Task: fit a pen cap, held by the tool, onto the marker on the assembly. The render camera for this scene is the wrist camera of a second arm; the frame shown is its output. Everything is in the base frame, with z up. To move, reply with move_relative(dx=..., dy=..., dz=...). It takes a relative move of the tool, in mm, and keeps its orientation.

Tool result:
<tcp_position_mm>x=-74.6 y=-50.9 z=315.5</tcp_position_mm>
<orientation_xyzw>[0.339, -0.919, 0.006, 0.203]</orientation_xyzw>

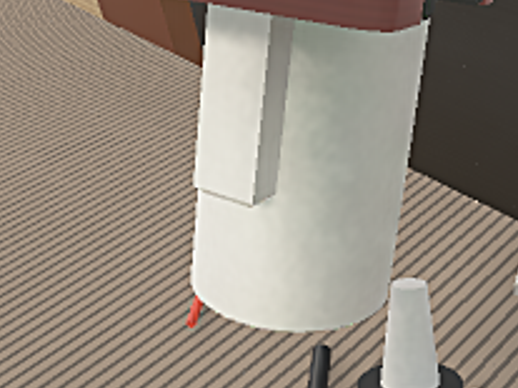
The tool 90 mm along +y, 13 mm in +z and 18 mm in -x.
move_relative(dx=-18.0, dy=90.0, dz=13.0)
